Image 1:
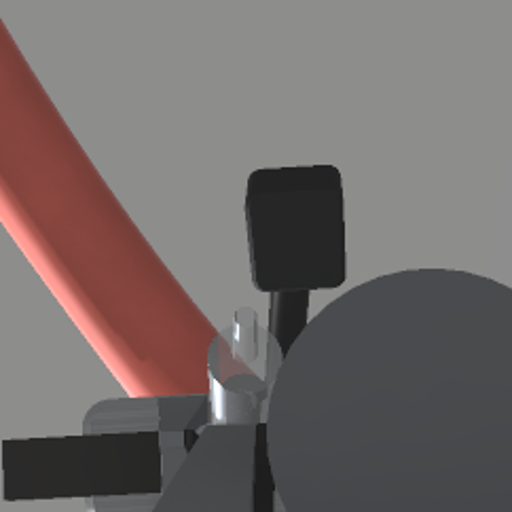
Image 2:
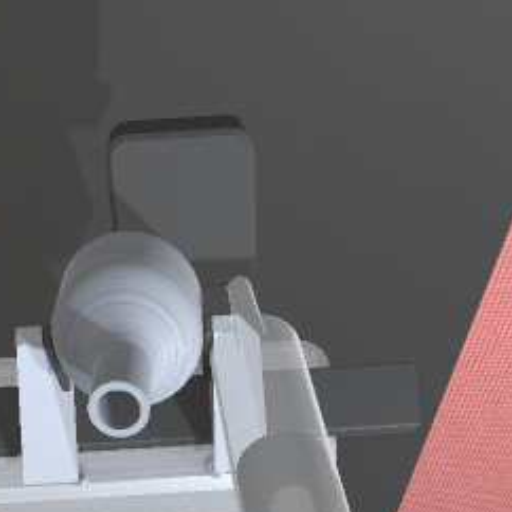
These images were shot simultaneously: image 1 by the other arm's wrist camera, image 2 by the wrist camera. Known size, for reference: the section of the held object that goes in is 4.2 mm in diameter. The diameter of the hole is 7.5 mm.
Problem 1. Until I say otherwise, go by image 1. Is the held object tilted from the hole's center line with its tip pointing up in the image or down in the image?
up

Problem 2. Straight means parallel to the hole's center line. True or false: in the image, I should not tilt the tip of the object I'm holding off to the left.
False

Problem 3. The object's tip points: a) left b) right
b

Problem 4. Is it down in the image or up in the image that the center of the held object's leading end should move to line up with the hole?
down
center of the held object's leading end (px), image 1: (245, 316)
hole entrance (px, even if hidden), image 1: (393, 469)
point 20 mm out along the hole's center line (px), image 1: (383, 478)
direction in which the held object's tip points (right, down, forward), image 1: [0.06, -0.23, -0.97]
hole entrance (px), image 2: (118, 410)
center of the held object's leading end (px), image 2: (239, 287)
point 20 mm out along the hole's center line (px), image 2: (111, 473)
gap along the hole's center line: 8 mm
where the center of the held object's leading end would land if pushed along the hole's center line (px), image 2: (237, 267)
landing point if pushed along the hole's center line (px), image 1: (241, 303)
